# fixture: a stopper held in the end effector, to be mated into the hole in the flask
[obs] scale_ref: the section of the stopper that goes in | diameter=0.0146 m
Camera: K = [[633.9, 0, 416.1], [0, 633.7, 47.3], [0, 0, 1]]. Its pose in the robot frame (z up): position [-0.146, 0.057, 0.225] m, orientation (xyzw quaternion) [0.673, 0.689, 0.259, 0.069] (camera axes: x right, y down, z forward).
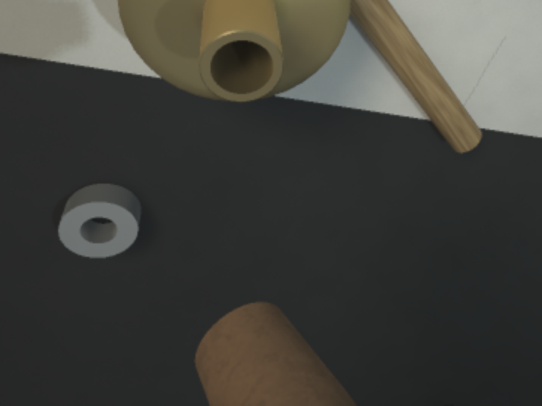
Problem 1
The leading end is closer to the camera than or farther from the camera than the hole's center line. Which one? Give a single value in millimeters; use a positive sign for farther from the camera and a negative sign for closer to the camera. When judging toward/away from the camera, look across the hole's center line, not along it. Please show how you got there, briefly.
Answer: Leading end at [241, 341], hole at [242, 67]
Gap along the axis ≈ 79.9 mm
Pushed straight in, it lands at [235, 60]
Its miss has a component of 7.0 px closer to the camera
Scale that way ≈ 3.64 px/mm
Offset = 7.0 / 3.64 = 1.9 mm
So: -1.9
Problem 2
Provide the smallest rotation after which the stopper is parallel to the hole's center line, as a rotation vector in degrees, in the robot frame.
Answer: [22, 2, 0]
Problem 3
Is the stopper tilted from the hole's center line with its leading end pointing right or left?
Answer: left
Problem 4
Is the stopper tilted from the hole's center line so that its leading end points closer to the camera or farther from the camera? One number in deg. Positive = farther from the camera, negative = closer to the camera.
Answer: +2
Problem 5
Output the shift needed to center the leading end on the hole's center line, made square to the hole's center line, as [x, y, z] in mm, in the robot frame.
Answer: [2.0, 1.5, 0.0]
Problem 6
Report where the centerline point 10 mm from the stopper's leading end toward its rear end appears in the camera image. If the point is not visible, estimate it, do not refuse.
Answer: [274, 399]
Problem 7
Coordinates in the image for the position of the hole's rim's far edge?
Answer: [242, 93]
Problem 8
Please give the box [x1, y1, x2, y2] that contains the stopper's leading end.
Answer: [195, 302, 283, 380]
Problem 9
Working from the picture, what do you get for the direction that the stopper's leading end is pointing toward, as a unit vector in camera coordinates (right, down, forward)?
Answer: [-0.60, -0.37, 0.71]
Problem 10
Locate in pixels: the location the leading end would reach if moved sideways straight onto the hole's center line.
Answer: [253, 349]
